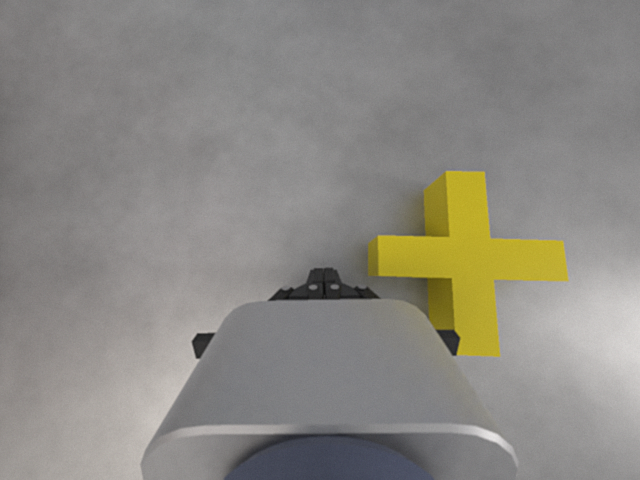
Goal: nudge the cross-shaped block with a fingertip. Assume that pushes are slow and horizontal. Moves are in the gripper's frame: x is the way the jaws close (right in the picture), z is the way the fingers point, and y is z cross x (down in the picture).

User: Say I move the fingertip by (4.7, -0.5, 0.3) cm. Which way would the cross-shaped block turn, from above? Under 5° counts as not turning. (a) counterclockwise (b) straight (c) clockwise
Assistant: b

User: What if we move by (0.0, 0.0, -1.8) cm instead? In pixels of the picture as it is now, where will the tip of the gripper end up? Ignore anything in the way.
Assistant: (324, 292)
